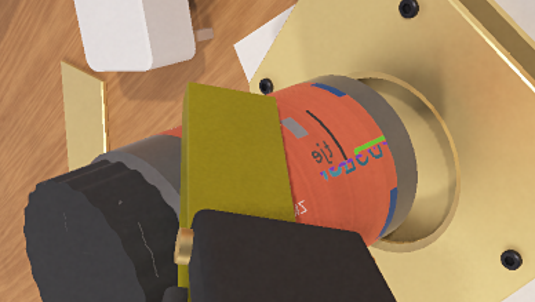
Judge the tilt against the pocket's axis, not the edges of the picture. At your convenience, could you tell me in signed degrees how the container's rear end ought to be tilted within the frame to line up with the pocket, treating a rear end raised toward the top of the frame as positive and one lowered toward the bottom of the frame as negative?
+1.7°
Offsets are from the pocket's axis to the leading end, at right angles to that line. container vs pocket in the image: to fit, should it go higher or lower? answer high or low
low
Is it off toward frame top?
Yes
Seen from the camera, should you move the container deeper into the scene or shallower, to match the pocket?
Deeper
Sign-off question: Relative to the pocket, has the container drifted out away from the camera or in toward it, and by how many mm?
In toward the camera, 2.7 mm
